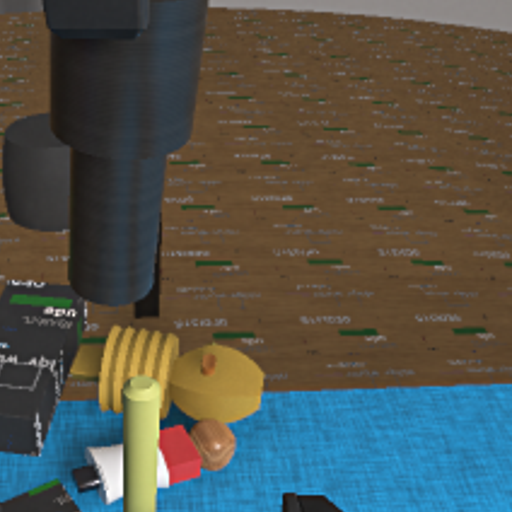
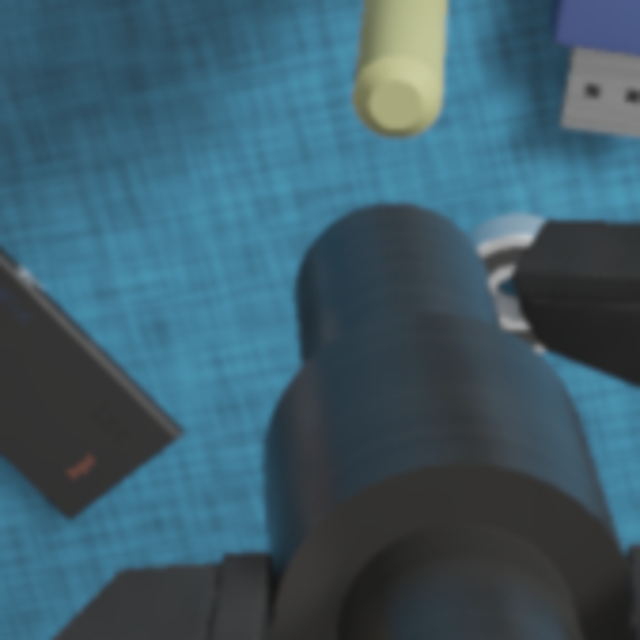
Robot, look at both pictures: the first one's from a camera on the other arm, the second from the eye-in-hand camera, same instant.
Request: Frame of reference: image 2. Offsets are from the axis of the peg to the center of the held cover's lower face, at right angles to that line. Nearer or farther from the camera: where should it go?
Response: nearer

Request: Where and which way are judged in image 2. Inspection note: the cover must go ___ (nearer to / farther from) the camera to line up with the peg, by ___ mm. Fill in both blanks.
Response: Nearer to, 4.4 mm

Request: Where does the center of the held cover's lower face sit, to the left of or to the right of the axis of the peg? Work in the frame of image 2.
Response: Right

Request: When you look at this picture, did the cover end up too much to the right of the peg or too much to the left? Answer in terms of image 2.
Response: right

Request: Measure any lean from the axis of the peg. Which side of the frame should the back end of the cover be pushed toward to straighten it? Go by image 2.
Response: Left

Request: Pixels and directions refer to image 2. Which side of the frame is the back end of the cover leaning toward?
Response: Right
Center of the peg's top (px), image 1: (141, 382)
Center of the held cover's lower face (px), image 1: (110, 279)
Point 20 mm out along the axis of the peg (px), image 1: (142, 272)
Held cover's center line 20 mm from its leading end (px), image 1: (118, 154)
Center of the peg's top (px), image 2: (396, 104)
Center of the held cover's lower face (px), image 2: (390, 292)
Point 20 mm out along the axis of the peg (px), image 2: (385, 235)
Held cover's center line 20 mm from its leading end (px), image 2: (417, 427)
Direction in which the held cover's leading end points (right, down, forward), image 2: [-0.03, -0.35, 0.94]
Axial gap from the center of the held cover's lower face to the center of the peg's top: 18.6 mm
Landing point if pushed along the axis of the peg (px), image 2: (400, 167)
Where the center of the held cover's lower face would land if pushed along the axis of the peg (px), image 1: (112, 380)
